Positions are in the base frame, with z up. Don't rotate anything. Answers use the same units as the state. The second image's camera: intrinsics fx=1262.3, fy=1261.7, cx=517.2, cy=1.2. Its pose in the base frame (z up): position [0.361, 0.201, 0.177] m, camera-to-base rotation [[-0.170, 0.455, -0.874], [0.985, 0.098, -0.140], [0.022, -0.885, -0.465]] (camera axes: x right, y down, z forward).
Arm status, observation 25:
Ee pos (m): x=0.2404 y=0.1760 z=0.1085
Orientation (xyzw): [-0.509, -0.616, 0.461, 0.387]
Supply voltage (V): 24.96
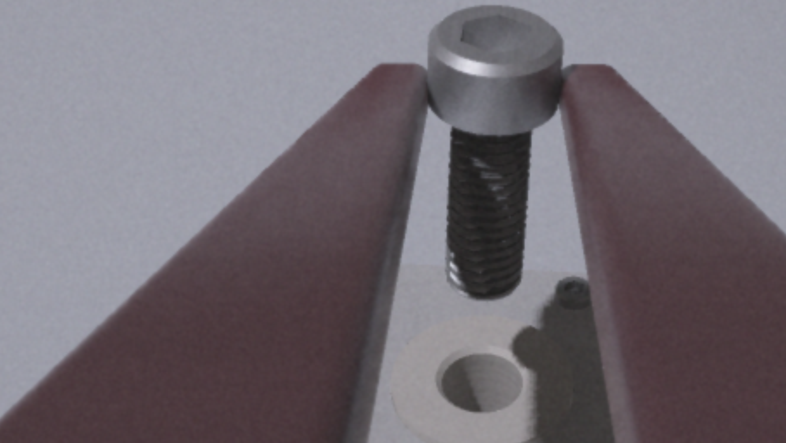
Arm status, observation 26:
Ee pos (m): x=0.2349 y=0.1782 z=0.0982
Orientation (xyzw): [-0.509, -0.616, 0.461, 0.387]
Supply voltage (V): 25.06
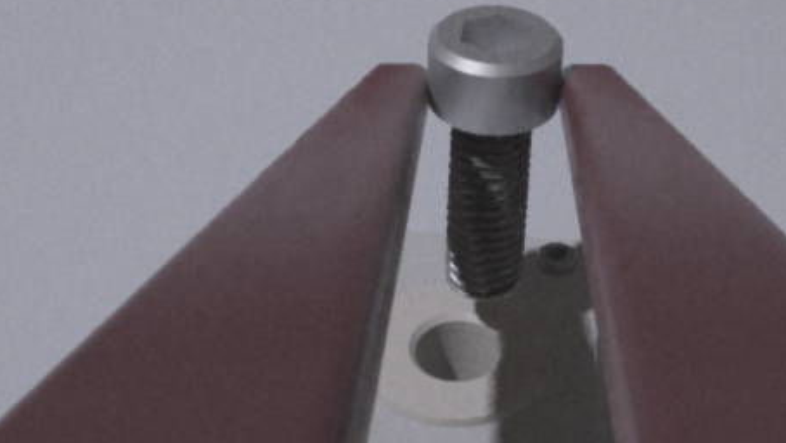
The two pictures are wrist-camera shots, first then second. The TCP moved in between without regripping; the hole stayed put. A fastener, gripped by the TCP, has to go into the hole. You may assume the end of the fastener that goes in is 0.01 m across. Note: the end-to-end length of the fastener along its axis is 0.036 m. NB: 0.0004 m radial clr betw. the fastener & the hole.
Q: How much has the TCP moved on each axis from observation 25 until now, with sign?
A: x=-0.0055 y=0.0022 z=-0.0103

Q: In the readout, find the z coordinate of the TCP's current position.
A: 0.0982 m
